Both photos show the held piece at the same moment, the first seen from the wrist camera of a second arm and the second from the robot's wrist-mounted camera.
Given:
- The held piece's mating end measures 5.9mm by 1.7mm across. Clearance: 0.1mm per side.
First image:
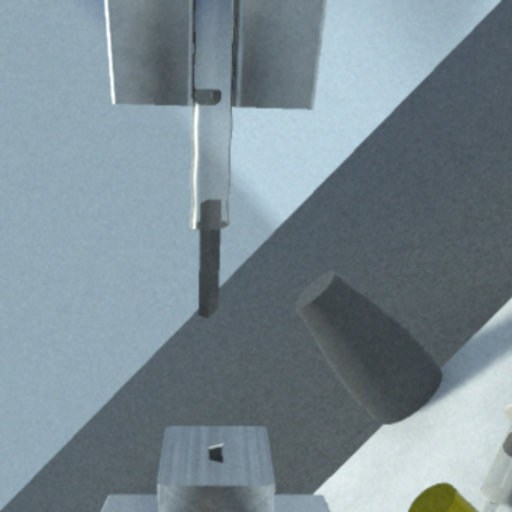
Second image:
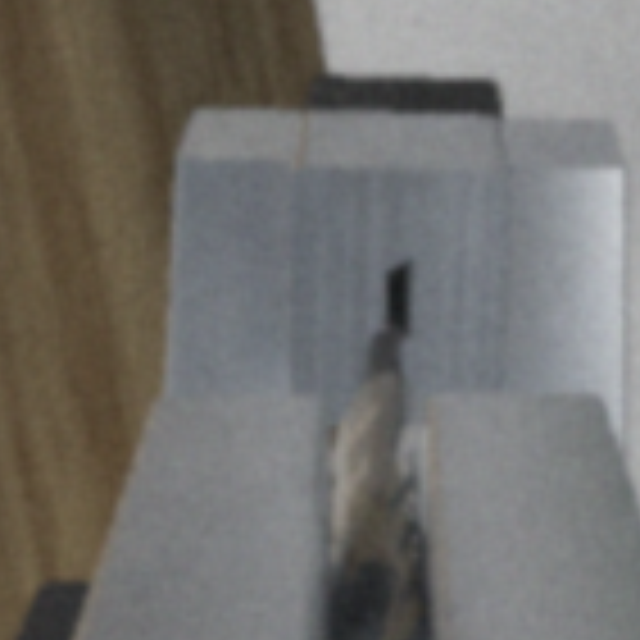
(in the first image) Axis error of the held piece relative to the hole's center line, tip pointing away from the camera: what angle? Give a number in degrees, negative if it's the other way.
0
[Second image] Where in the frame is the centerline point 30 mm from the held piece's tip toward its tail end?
(379, 588)
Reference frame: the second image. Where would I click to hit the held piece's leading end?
(377, 361)
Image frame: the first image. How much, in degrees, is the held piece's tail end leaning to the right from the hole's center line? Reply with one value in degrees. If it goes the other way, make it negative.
2
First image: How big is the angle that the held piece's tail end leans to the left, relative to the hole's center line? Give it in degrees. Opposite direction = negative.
-2
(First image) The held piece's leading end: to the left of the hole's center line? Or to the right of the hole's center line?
left
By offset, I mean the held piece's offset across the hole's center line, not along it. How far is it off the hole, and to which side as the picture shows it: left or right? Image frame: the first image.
1 mm to the left
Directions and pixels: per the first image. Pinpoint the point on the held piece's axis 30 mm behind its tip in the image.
(213, 77)
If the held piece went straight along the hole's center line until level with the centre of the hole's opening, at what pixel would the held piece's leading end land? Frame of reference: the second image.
(383, 252)
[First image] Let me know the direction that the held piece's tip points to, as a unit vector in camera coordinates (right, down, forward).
[-0.03, 0.91, 0.41]
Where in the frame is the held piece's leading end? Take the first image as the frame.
(207, 313)
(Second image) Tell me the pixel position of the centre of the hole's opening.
(397, 300)
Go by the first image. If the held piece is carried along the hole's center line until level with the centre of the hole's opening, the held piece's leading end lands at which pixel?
(208, 442)
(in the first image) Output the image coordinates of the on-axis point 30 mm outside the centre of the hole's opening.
(215, 245)
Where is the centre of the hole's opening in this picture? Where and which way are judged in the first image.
(215, 453)
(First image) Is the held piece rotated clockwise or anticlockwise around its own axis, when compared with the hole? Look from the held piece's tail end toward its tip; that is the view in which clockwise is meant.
clockwise
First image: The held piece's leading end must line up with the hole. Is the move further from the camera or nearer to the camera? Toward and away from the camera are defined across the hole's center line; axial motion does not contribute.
nearer
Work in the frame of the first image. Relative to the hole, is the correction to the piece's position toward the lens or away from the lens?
Toward the lens
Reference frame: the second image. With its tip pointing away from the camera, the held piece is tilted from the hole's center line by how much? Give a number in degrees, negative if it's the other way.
0
